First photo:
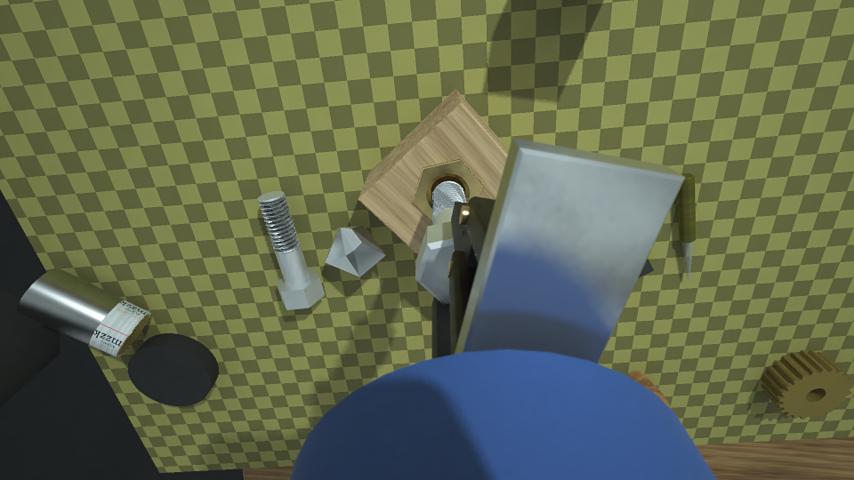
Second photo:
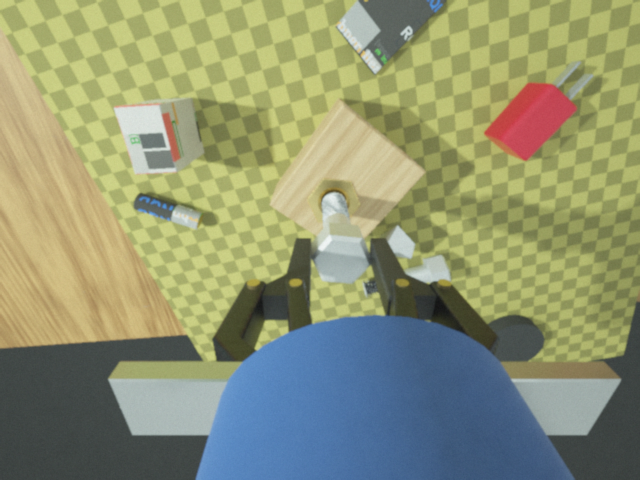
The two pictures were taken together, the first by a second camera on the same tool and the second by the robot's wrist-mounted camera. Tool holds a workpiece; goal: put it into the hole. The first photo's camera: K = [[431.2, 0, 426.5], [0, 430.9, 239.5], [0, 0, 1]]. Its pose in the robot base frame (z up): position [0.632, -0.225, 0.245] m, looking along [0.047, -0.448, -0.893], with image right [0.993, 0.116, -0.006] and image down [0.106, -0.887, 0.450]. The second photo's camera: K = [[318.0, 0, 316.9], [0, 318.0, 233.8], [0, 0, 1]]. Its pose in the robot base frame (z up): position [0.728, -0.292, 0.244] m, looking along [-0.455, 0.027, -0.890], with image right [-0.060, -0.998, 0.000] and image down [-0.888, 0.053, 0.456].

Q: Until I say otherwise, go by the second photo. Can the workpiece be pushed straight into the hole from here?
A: Yes. It's lined up and straight, so guide it straight in.

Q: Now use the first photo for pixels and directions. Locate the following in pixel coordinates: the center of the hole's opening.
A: (448, 194)

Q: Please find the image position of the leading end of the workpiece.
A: (448, 195)

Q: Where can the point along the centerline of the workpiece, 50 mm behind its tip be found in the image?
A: (453, 243)

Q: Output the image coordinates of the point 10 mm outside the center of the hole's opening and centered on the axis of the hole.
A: (448, 202)

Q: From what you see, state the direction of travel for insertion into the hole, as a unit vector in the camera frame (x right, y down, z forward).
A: [0.01, -0.45, 0.89]

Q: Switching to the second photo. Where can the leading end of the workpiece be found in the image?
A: (334, 203)

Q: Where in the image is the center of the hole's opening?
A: (333, 202)

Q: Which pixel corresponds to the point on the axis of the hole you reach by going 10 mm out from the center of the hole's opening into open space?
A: (334, 208)

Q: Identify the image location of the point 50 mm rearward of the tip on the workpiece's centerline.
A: (338, 239)

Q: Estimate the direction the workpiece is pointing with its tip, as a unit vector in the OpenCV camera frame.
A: [0.00, -0.46, 0.89]

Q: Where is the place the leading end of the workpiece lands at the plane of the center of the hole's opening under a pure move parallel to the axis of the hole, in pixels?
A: (333, 202)

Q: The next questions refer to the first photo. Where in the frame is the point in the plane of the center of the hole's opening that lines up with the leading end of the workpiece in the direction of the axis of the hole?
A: (448, 194)
